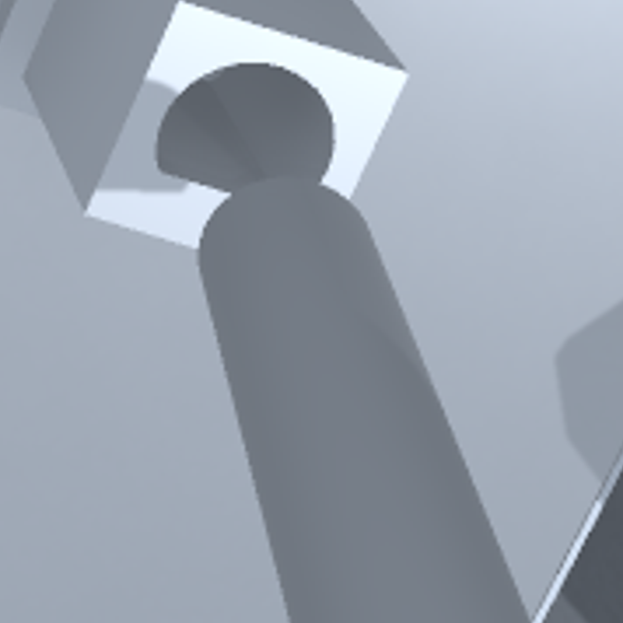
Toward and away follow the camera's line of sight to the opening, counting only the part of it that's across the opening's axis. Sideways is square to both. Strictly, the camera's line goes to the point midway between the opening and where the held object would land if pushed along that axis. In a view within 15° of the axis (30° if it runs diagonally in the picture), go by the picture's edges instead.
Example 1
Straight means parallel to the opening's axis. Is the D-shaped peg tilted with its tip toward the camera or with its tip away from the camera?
It's tilted 7° with its tip away from the camera.
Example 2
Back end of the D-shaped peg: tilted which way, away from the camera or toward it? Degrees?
Toward the camera, 7°
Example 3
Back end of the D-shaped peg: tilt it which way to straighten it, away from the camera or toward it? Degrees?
Away from the camera, 7°
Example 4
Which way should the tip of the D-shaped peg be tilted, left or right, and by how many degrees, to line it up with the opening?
Left, 5 degrees
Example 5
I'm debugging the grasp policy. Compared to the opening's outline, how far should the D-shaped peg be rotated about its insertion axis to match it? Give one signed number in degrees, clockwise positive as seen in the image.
18°
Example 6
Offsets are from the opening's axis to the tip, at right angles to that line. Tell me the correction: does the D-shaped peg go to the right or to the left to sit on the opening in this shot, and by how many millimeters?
To the right, 1.1 millimeters
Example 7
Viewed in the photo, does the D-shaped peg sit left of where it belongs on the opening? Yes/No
Yes
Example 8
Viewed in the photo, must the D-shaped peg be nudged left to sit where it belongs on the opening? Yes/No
No
